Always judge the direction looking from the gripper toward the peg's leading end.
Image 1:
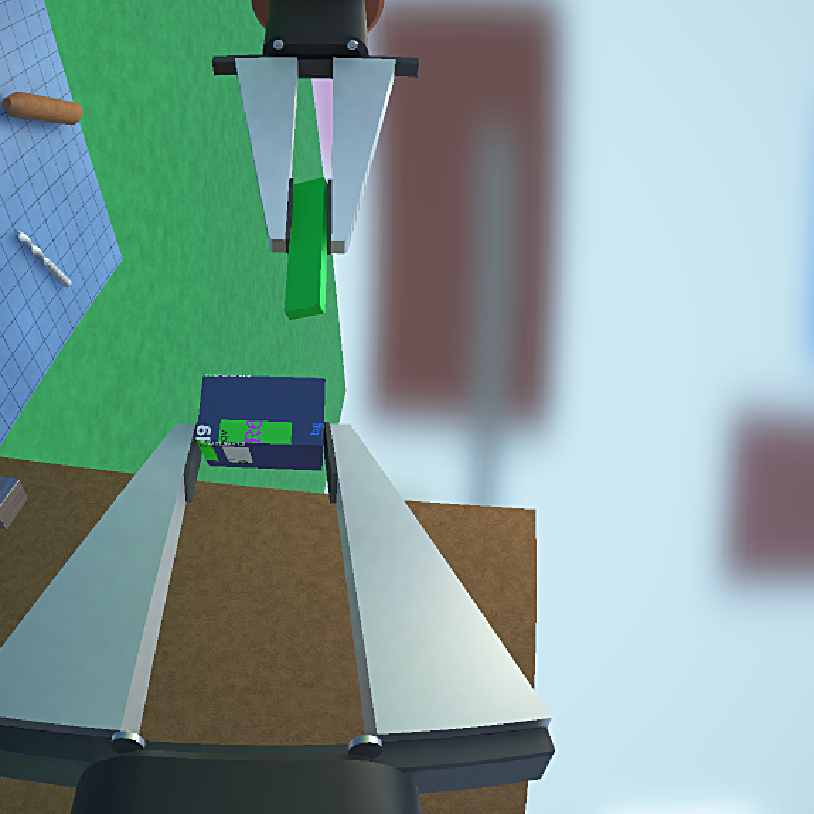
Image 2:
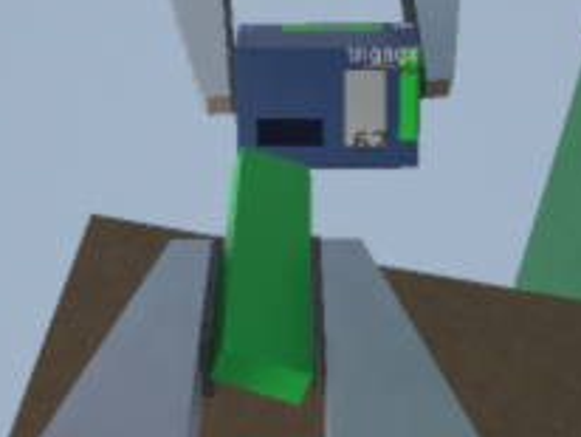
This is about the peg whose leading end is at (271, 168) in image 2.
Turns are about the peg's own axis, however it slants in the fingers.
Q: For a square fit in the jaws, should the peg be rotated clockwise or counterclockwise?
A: counterclockwise
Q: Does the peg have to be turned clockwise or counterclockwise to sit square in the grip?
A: counterclockwise
